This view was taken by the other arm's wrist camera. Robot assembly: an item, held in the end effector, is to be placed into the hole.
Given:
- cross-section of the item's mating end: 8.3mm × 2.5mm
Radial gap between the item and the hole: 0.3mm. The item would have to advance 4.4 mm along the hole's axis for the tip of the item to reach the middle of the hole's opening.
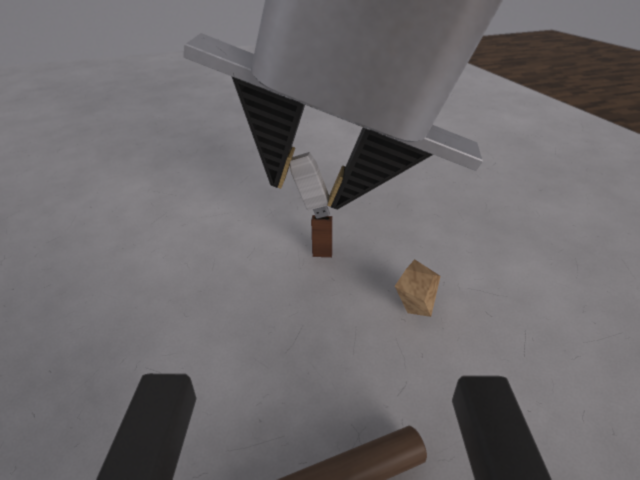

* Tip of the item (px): (323, 216)
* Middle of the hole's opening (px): (321, 217)
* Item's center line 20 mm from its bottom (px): (310, 183)
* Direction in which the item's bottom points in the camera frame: [0.34, 0.81, 0.47]
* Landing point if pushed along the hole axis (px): (323, 222)
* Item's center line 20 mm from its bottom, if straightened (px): (322, 183)
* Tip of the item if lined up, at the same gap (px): (321, 211)
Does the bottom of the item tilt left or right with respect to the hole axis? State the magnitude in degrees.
19° right
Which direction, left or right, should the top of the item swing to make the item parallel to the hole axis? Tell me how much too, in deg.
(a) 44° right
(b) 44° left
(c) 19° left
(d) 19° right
d
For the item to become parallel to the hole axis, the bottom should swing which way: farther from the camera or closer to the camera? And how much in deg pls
7° farther
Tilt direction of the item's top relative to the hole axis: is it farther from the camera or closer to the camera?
Farther
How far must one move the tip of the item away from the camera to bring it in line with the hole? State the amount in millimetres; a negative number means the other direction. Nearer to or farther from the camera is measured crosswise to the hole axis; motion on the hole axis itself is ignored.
4.8
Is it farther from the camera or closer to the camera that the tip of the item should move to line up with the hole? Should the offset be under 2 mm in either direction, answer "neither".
Farther
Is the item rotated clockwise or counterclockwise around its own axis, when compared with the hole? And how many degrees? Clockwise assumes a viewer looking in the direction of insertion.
Unclear from this view: somewhere between 7° clockwise and 22° counterclockwise. A closer look or another angle would help.
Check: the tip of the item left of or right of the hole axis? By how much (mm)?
0.8 mm right
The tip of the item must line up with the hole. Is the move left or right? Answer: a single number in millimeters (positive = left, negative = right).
0.8
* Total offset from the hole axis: 4.9 mm
